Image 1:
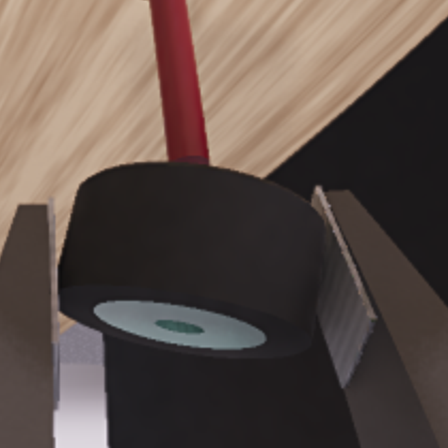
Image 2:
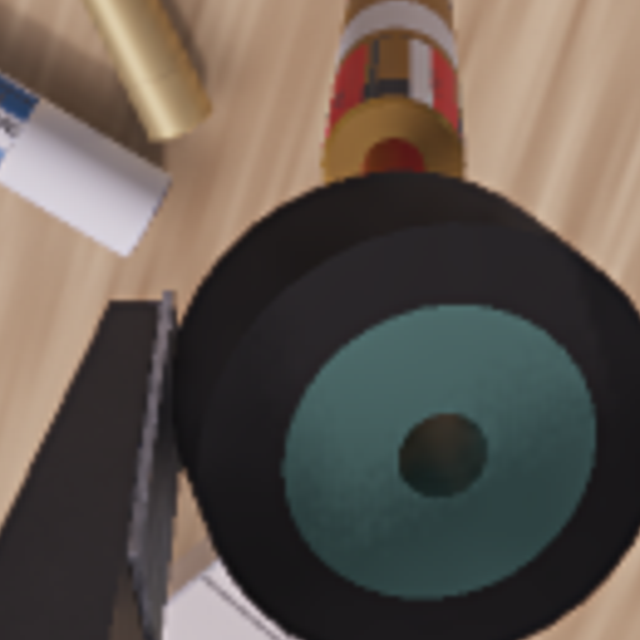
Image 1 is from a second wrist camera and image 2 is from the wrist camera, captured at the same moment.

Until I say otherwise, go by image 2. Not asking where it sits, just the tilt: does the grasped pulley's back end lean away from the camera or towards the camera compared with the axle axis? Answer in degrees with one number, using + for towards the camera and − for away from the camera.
+4

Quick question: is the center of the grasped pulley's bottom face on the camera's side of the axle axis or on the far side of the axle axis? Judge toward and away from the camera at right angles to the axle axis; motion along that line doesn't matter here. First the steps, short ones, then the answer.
Image 2: leading end at (386, 379), axle at (389, 297)
Image 1: leading end at (200, 213), axle at (189, 165)
Let g be the gap along the axis, d the offset away from image 2's camera, and s the offset to the right in image 2
s ≈ 0.0 mm
In image 2 it looks 6.0 mm out along the axis: 0.37 g + 0.93 d = 6.0
In image 1 it looks 6.3 mm out along the axis: 0.9 g - 0.42 d - 0.1 s = 6.3
Solving: g = 8.4 mm, d = 3.1 mm
So: Far side

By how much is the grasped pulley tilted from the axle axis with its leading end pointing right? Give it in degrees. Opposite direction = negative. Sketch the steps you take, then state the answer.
Leading end at (386, 379)
10 mm back along its center line: (423, 429)
If it were straight, that would be at (384, 440)
The difference has a component of 38.4 px right
At about 14.91 px/mm, that's 38.4 / 14.91 = 2.6 mm
Its back end leans asin(2.6 / 10) = 15° that way, so its leading end points left
So: -15
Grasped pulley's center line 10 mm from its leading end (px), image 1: (187, 288)
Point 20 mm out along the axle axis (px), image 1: (204, 308)
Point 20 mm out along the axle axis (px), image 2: (385, 408)
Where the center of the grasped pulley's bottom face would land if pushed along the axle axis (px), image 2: (388, 334)
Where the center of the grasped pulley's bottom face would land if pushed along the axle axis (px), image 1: (193, 154)

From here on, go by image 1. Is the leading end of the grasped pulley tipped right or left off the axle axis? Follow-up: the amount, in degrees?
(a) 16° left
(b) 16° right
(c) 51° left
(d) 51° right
b

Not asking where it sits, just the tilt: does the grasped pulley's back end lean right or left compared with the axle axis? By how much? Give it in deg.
Left, 16°
